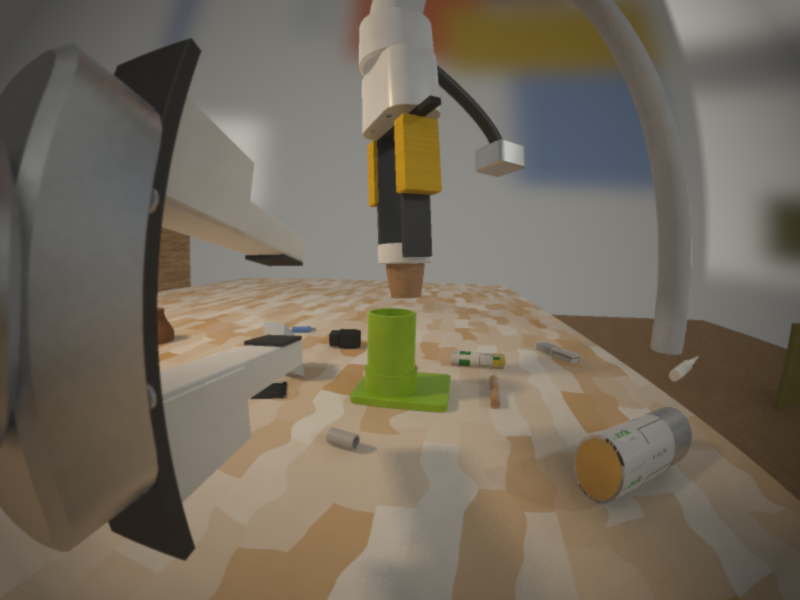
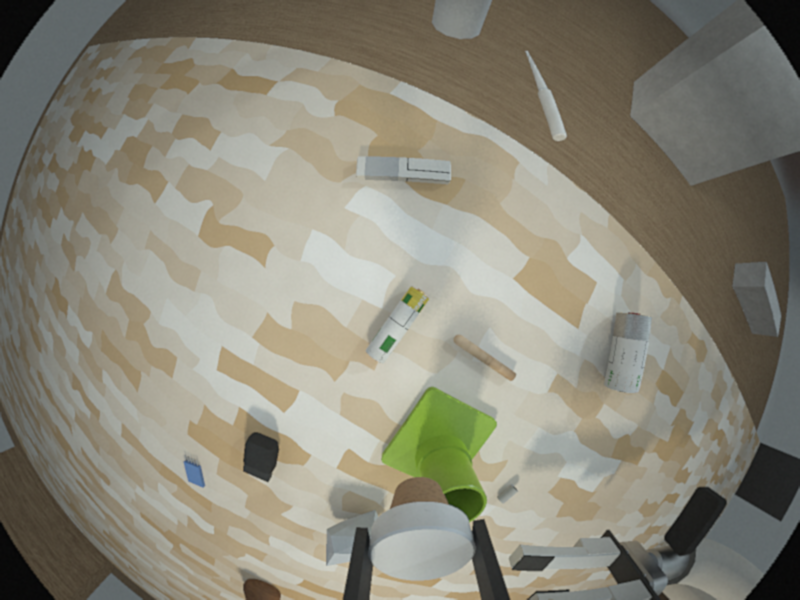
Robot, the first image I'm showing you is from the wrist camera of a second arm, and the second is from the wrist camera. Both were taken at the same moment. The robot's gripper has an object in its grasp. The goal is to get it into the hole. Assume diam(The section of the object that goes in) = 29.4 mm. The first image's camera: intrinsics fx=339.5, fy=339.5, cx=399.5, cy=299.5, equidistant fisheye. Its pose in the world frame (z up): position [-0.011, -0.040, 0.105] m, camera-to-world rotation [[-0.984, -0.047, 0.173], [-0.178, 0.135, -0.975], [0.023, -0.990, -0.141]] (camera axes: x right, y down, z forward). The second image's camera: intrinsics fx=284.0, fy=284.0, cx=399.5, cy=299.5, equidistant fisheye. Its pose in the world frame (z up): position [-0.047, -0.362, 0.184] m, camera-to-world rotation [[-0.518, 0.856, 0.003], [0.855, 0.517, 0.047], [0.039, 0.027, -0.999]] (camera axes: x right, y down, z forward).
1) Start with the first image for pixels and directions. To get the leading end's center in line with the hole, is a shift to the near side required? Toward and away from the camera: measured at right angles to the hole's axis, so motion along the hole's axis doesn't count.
Yes
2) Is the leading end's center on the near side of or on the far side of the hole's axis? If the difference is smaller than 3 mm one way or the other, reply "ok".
Far side
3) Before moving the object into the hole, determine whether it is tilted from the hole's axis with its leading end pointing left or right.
Right
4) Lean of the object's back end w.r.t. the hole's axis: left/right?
Left
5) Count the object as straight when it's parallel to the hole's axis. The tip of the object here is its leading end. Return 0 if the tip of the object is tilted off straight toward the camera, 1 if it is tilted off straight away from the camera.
0
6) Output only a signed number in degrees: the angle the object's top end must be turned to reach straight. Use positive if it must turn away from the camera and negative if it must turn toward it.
-2
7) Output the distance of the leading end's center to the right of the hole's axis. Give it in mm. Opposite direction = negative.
10.1
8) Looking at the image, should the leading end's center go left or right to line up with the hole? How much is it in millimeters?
Left, 10.1 mm
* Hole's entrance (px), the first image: (392, 312)
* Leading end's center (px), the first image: (406, 296)
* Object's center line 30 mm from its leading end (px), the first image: (404, 258)
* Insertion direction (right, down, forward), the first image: [-0.02, 0.99, 0.14]
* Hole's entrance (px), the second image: (457, 507)
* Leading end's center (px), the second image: (418, 493)
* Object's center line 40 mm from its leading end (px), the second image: (422, 556)
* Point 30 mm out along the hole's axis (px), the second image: (470, 545)
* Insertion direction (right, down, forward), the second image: [-0.04, -0.03, 1.00]
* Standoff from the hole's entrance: 7.0 mm
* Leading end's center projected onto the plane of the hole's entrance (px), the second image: (416, 485)
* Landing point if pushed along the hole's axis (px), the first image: (405, 305)
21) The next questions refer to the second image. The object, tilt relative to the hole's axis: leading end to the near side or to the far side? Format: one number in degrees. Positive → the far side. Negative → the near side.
-2
